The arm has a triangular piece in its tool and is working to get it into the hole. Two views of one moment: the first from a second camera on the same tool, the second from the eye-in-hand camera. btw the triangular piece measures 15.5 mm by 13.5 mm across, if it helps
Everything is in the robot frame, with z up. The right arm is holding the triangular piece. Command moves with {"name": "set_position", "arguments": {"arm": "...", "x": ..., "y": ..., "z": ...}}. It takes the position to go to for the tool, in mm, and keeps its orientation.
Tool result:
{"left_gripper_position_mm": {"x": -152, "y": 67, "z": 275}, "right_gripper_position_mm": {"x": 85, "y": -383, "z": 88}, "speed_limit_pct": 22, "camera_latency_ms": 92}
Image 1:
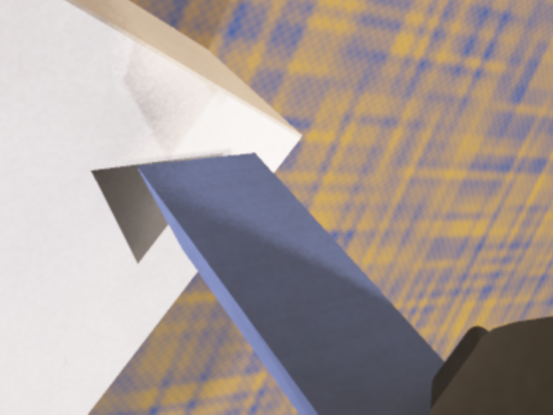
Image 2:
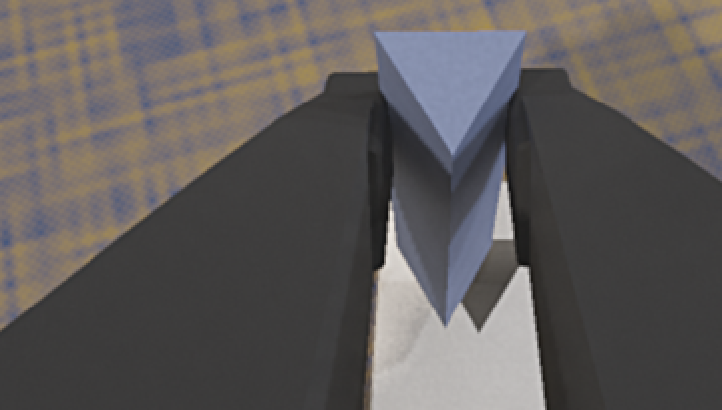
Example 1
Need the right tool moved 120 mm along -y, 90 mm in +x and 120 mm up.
{"name": "set_position", "arguments": {"arm": "right", "x": 175, "y": -503, "z": 208}}
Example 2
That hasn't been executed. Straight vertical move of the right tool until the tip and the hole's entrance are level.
{"name": "set_position", "arguments": {"arm": "right", "x": 85, "y": -383, "z": 79}}
